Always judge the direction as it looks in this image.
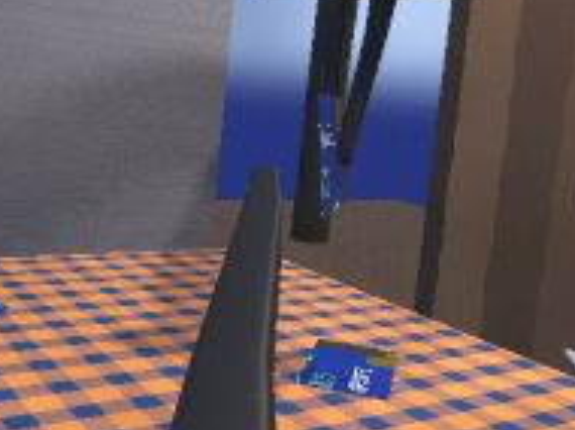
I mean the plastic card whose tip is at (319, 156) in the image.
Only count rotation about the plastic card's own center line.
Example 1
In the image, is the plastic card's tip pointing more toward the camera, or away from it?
toward
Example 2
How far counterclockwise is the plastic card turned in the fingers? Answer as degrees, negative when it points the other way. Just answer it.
7
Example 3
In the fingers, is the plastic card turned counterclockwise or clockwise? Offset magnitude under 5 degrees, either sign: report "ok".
counterclockwise
